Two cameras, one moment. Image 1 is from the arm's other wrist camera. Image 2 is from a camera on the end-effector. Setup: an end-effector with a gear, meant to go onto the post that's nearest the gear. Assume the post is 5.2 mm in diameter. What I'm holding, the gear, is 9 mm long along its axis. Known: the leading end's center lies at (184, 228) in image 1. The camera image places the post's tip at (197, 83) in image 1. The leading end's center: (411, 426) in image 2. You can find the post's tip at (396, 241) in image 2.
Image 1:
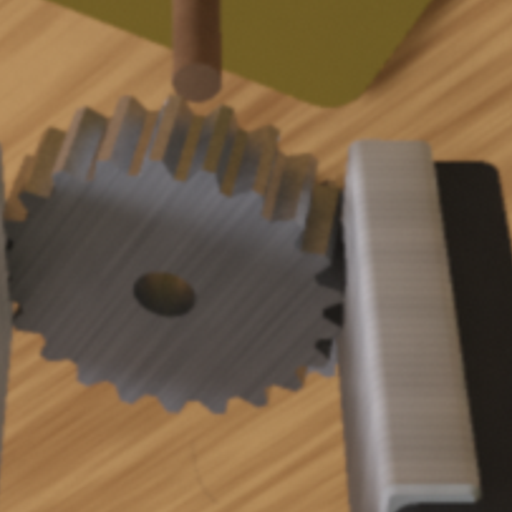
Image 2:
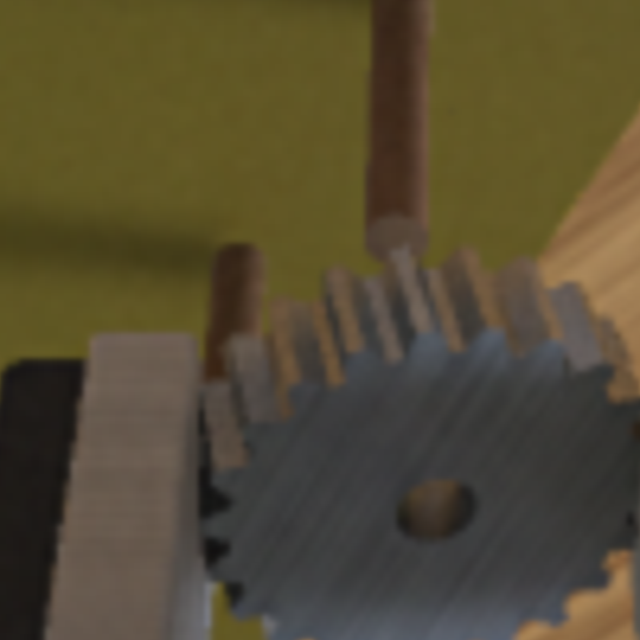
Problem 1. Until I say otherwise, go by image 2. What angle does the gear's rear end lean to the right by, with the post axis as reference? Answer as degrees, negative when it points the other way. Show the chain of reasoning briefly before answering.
Leading end at (411, 426)
10 mm back along its center line: (439, 522)
If it were straight, that would be at (410, 525)
The difference has a component of 29.0 px to the right
At about 14.51 px/mm, that's 29.0 / 14.51 = 2.0 mm
Its rear end leans asin(2.0 / 10) = 12° that way, so its leading end points to the left
=> 12
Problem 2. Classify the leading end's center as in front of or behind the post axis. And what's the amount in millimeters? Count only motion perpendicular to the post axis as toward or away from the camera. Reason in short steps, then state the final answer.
Image 2: leading end at (411, 426), post at (396, 241)
Image 1: leading end at (184, 228), post at (197, 83)
Let g be the gap along the axis, d the offset away from image 2's camera, and s the offset to the right in image 2
s ≈ 1.3 mm
In image 2 it looks 13.3 mm out along the axis: 0.63 g + 0.78 d = 13.3
In image 1 it looks 13.7 mm out along the axis: 0.63 g - 0.78 d - 0.02 s = 13.7
Solving: g = 21.4 mm, d = -0.3 mm
=> in front, 0.3 mm
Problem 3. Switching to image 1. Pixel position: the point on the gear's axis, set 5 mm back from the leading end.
(173, 265)
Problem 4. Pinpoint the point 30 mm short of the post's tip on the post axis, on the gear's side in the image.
(198, 291)
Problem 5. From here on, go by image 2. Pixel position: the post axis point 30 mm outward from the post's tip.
(391, 513)
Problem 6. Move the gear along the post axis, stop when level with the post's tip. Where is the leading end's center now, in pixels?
(413, 238)
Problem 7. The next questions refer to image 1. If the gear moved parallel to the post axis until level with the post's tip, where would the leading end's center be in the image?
(184, 85)
